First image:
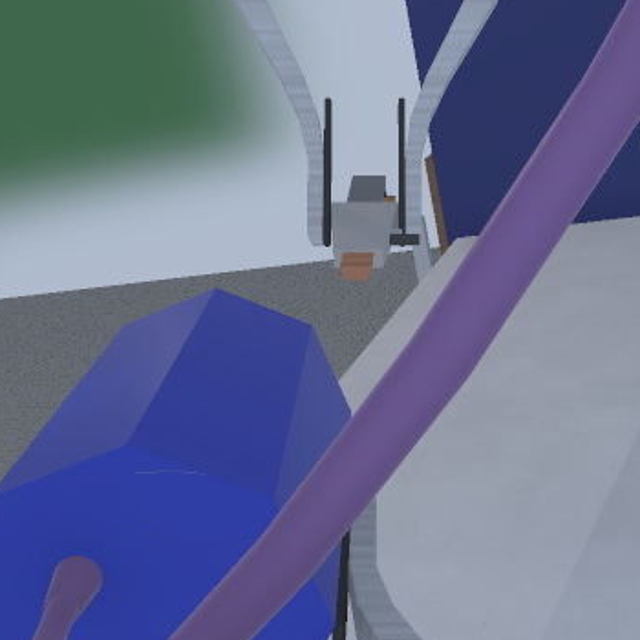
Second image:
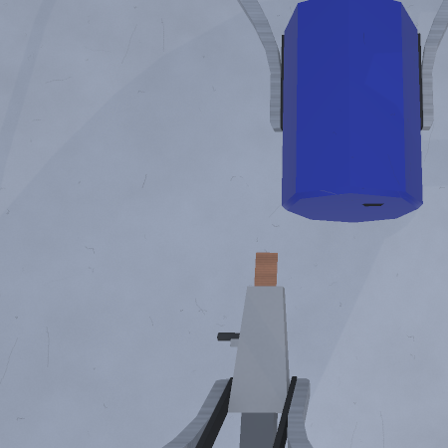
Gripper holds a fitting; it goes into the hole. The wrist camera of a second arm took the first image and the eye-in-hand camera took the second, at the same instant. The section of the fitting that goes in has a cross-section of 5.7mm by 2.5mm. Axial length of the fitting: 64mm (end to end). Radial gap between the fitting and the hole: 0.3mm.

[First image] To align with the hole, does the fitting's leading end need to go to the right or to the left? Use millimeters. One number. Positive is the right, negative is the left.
-21.8

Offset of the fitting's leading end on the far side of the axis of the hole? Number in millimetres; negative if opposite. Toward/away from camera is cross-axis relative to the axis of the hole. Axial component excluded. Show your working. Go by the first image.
The first image: tip at (356, 273), hole at (184, 376)
The second image: tip at (267, 253), hole at (372, 205)
Let g be the gap along the axis, d the offset away from the first image's camera, and s the offset to the right in the first image
s ≈ 21.8 mm
In the first image it looks 28.8 mm out along the axis: 0.41 g - 0.9 d + 0.15 s = 28.8
In the second image it looks 12.2 mm out along the axis: 0.97 g + 0.22 d + 0.07 s = 12.2
Solving: g = 15.8 mm, d = -21.2 mm
Answer: -21.2

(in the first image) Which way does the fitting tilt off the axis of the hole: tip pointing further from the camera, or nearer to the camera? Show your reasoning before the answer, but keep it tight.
Tip at (356, 273)
50 mm back along its center line: (366, 202)
If it were straight, that would be at (362, 213)
The difference has a component of 11.4 px nearer to the camera
At about 4.39 px/mm, that's 11.4 / 4.39 = 2.6 mm
Its back end leans asin(2.6 / 50) = 3° that way, so its tip points further from the camera
Answer: Further
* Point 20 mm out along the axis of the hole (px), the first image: (205, 335)
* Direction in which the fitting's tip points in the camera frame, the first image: [-0.02, 0.30, -0.95]
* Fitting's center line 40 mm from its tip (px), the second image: (259, 414)
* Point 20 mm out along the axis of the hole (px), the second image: (373, 274)
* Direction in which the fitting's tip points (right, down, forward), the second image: [0.01, -0.98, 0.22]
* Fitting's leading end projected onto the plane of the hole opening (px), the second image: (268, 194)
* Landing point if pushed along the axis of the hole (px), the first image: (353, 300)

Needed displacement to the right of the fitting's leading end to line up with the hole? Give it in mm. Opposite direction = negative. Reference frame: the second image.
28.6

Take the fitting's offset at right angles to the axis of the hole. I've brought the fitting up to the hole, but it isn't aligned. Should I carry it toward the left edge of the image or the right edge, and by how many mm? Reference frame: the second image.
The right edge, 28.6 mm
